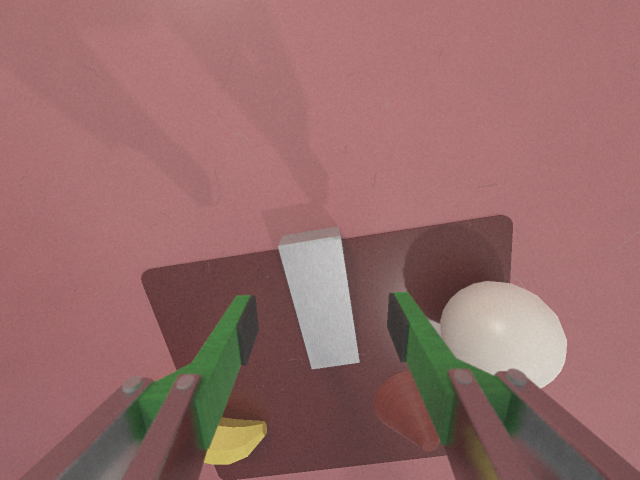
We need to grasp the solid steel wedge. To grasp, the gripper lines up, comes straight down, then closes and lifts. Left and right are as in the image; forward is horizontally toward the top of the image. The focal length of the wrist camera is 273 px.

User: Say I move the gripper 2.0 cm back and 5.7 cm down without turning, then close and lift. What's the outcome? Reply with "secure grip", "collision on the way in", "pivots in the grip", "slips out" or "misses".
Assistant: secure grip

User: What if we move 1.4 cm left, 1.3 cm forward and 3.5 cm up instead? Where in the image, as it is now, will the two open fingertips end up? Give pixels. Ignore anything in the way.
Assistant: (193, 336) and (373, 332)

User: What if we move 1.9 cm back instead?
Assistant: (260, 344) and (384, 342)

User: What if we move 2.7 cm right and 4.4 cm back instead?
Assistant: (314, 384) and (432, 382)

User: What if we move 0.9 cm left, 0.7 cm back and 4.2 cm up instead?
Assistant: (208, 397) and (390, 393)
